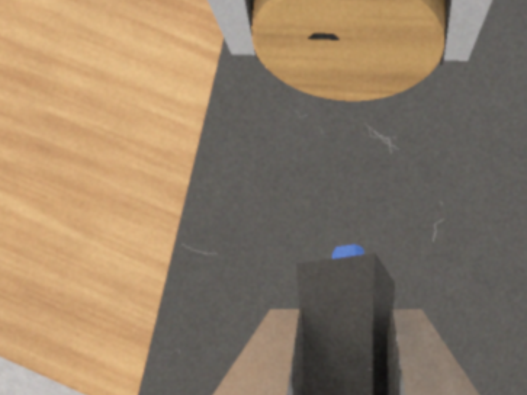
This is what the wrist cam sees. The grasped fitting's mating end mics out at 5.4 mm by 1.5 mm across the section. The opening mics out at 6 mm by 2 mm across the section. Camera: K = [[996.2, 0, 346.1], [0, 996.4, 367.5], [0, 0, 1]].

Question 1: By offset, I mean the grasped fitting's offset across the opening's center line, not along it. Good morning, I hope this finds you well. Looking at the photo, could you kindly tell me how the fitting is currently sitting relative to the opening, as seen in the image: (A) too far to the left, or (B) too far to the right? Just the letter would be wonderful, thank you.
B
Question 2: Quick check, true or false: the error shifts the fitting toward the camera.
True
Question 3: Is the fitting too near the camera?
Yes
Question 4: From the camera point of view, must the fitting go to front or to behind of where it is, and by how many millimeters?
To behind, 2.4 mm
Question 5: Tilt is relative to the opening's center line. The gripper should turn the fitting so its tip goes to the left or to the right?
So the tip goes to the right.
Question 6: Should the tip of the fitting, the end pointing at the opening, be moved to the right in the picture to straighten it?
Yes
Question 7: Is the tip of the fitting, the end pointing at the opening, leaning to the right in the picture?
No
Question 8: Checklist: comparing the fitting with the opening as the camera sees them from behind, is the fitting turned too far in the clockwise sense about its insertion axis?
No
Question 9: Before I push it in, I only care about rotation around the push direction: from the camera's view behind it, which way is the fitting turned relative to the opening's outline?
Counterclockwise
